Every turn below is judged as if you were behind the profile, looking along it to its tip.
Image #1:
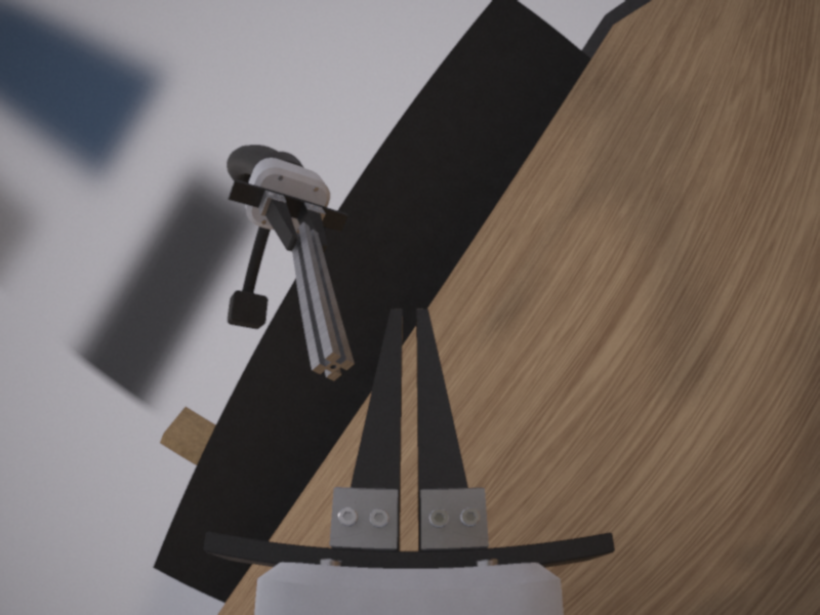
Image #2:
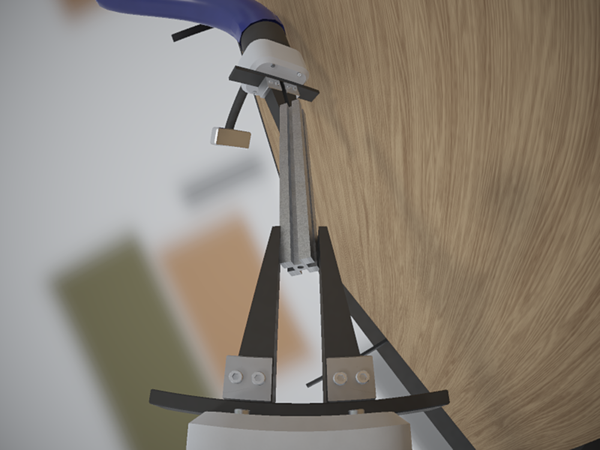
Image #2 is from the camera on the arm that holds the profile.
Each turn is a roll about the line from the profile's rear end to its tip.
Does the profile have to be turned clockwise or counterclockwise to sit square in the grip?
clockwise
